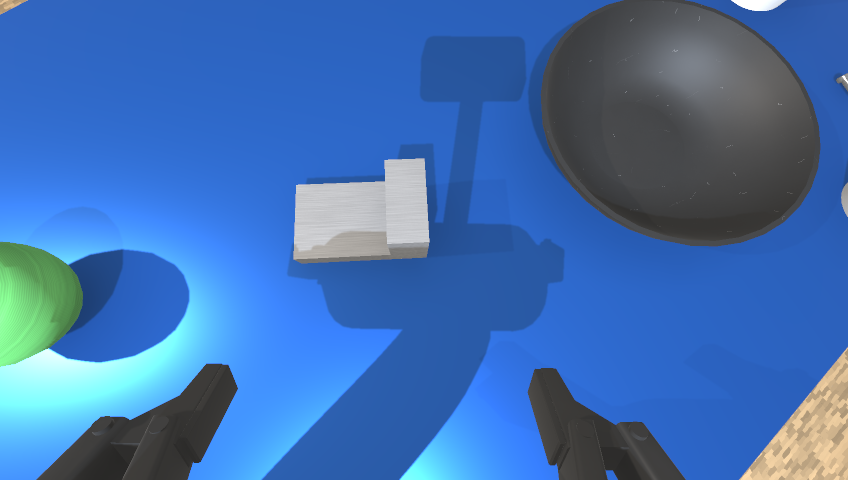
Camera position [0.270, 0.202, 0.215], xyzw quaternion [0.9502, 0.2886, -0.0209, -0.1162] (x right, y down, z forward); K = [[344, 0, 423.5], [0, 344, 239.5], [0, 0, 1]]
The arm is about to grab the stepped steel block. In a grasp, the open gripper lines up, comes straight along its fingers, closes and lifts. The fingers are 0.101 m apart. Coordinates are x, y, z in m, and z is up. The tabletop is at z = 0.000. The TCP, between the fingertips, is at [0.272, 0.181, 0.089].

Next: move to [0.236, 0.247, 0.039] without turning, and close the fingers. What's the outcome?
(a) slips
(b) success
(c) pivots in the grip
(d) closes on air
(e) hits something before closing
b
